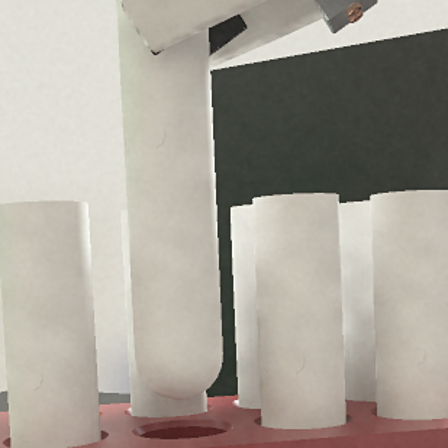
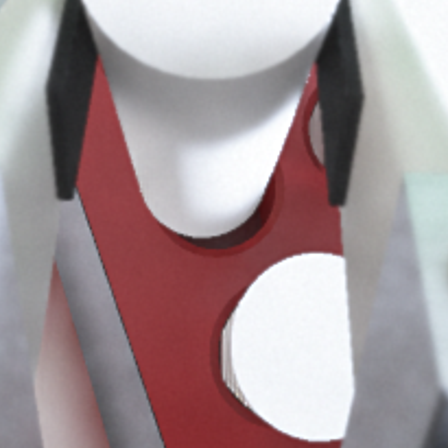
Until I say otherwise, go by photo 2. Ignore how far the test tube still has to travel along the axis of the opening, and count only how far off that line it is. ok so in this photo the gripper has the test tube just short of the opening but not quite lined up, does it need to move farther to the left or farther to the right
farther to the right

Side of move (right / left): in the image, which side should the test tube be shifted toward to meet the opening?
Right

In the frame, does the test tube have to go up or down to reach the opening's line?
It has to go up in the frame.

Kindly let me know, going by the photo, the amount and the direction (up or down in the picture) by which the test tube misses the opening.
Down, 0.8 mm

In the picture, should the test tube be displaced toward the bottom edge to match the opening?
No
